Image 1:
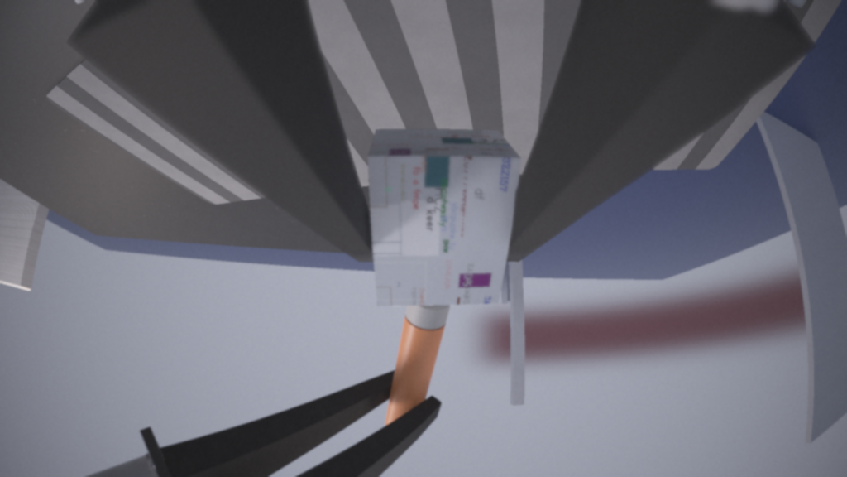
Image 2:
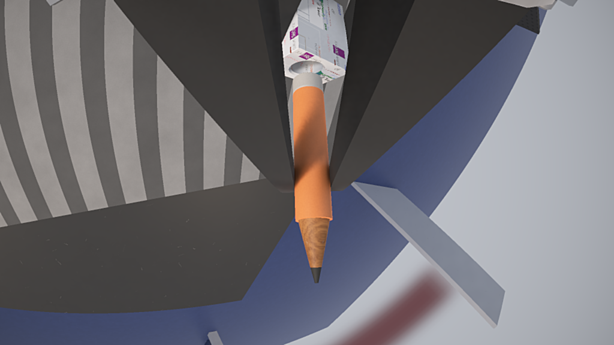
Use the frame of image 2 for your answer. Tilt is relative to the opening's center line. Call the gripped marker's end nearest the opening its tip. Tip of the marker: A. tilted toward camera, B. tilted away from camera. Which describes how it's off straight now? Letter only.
B
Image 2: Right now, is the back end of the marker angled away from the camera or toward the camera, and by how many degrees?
Toward the camera, 14 degrees
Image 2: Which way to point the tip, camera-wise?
Toward the camera.
